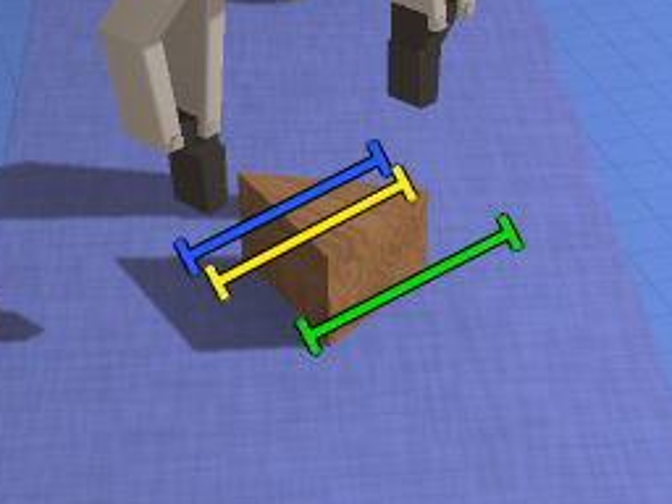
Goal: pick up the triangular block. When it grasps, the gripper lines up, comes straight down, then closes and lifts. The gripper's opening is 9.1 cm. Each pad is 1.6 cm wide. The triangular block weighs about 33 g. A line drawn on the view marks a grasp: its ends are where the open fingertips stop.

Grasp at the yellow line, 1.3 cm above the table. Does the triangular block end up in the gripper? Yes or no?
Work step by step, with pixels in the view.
Open fingertips: [217, 282] and [404, 183]
Way in: clear.
The fingers overlap it by 2.1 cm from their tips.
Width at the pads: 2.5 cm
Once gripped, the pads press on it about 25° from head-on.
Weight: about 33 g
Center of mass: [331, 248], 1.7 cm horizontally from the middle of where it's gripped
The pads can hold that.
Answer: Yes
